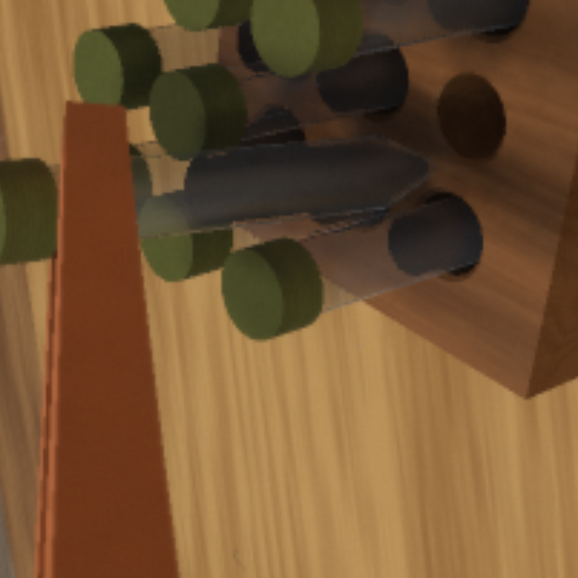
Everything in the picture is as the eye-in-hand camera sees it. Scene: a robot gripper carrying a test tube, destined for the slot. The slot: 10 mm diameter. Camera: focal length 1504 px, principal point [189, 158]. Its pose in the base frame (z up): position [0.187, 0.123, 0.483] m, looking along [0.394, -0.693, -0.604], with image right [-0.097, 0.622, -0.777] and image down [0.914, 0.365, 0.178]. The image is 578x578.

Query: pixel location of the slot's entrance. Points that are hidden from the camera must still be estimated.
[467, 117]

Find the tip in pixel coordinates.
[429, 166]

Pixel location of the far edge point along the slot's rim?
[435, 125]

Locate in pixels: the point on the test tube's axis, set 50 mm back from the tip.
[23, 210]

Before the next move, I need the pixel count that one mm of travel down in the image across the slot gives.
8.9

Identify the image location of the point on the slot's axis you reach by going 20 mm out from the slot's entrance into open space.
[340, 148]

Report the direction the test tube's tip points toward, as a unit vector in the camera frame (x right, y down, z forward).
[0.86, -0.08, 0.51]

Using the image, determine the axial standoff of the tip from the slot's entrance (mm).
4.9 mm

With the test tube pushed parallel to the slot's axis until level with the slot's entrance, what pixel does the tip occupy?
[458, 158]

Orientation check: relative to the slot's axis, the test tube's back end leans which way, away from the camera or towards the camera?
away

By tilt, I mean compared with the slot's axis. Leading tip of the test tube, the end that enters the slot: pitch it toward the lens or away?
Away

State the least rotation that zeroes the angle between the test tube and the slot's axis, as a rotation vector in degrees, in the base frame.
[-9, 3, 0]

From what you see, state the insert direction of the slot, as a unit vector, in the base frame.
[0.00, 0.00, -1.00]

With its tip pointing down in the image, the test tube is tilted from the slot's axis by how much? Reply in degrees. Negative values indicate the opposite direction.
7

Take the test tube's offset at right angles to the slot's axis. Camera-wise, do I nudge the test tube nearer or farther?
nearer
